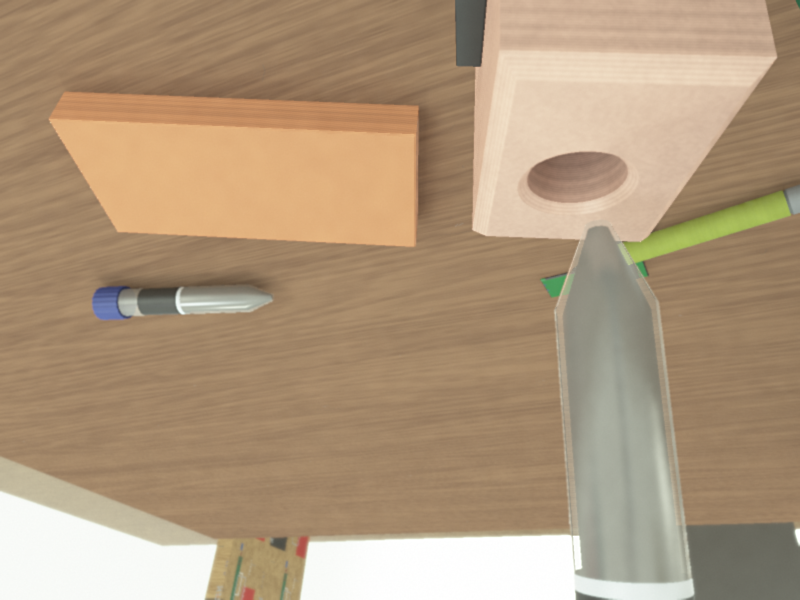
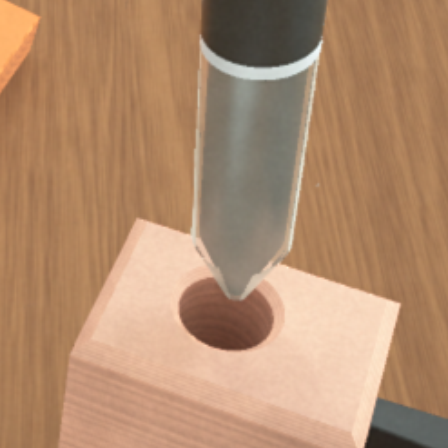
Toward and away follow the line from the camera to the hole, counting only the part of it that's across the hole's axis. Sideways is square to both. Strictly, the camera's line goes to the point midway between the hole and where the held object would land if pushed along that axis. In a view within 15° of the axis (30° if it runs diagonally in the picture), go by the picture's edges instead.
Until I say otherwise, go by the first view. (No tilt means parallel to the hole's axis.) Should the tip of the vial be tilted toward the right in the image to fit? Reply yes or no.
yes
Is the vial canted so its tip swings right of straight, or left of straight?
Left
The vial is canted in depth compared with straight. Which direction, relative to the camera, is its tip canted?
Toward the camera
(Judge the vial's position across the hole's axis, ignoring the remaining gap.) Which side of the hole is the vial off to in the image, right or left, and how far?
Right, 2.6 mm
